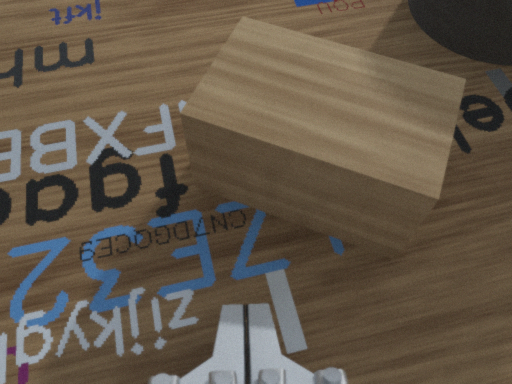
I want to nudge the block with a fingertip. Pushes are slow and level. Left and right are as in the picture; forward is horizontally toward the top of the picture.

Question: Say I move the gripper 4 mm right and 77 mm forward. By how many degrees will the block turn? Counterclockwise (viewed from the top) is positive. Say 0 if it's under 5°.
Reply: -29

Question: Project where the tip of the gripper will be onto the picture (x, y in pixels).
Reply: (257, 128)

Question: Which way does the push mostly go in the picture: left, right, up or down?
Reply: up

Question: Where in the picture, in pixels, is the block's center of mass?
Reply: (318, 137)
